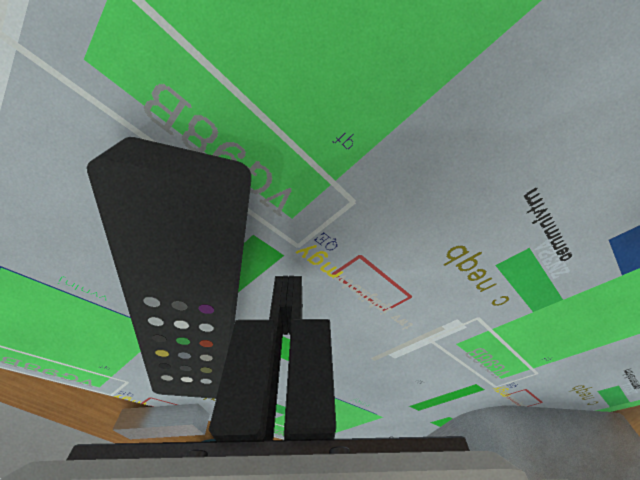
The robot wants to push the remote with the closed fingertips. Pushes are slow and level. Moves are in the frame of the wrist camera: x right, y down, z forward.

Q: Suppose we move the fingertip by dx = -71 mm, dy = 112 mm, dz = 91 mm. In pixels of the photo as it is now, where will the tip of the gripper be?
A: (214, 408)

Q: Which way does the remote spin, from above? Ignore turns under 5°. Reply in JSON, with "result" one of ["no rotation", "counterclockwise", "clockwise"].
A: {"result": "no rotation"}
